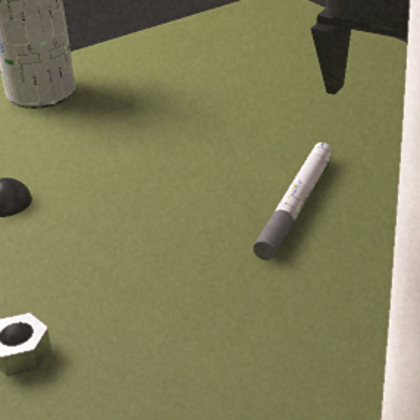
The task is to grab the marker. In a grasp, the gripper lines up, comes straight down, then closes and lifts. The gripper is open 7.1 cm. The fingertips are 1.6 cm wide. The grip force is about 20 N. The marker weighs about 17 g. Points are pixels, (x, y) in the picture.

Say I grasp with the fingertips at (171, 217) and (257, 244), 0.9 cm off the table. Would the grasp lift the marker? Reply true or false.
false
